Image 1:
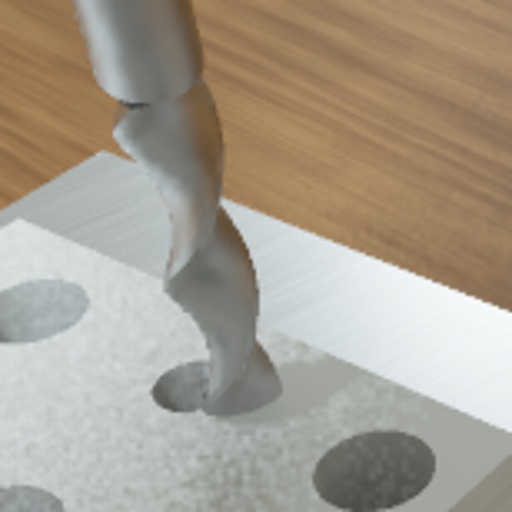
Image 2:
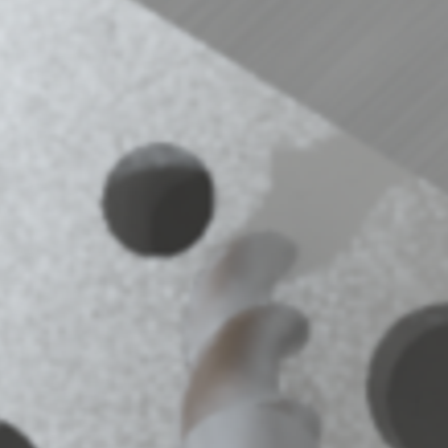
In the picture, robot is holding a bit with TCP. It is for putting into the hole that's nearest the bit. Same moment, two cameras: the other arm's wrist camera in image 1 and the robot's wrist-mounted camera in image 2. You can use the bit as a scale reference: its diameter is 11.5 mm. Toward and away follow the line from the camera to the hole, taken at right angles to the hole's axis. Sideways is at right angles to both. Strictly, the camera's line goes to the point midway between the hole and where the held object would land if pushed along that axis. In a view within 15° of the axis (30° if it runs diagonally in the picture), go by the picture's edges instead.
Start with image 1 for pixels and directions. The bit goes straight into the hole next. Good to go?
Not yet. Swing the bit's back end 19° to the far side, pivoting on its leading end. Move the bit 5.9 mm left and 10.4 mm to the far side. Then guide it straight in.
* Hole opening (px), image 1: (194, 386)
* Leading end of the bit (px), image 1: (242, 398)
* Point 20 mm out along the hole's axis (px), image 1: (159, 273)
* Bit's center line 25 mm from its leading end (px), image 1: (213, 295)
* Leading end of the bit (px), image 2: (245, 269)
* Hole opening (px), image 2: (158, 200)
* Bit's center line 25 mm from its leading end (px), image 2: (246, 333)
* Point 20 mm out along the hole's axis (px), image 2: (125, 176)
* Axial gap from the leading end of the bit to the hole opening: 3.7 mm
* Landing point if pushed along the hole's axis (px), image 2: (249, 272)
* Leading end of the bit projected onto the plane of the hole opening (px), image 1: (247, 418)

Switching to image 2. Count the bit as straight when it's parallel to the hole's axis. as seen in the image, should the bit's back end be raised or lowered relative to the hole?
it should be raised.

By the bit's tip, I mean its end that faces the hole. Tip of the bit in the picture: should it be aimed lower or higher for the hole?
lower
